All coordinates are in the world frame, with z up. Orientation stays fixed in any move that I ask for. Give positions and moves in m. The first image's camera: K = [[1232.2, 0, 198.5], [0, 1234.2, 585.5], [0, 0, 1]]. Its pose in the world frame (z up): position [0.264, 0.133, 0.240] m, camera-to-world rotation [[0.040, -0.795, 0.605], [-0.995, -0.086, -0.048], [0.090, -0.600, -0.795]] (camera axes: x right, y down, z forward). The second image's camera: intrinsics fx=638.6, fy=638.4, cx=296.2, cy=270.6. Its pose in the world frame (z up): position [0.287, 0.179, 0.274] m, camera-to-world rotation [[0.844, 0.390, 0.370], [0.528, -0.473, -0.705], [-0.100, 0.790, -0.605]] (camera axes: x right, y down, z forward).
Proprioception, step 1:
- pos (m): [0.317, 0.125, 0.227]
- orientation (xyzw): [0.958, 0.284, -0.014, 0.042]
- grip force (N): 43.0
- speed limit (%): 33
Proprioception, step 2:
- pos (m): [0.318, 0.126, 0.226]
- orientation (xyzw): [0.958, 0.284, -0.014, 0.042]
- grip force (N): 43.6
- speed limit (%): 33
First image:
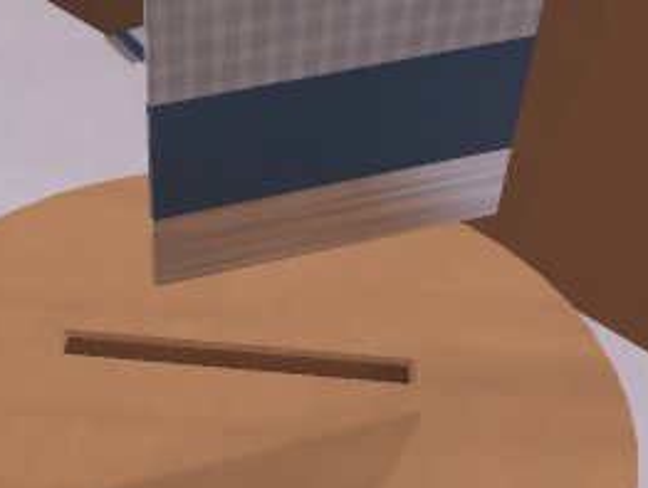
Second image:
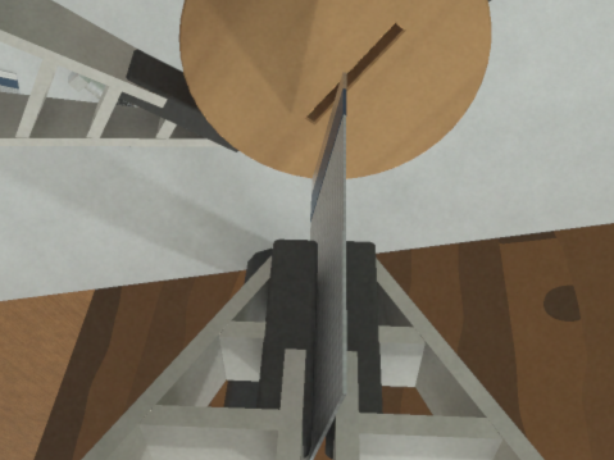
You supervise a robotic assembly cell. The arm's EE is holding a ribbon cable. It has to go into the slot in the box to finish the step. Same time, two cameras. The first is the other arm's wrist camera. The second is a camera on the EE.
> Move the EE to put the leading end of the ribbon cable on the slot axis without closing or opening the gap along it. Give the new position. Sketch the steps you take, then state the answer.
Now at [0.318, 0.126, 0.226]
Move by [0.001, 0.005, 0.000]
x: 0.318 + 0.001 = 0.319
y: 0.126 + 0.005 = 0.131
z: 0.226 + 0.000 = 0.226
Answer: [0.319, 0.131, 0.226]

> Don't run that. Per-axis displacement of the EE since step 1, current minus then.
[0.001, 0.001, -0.001]
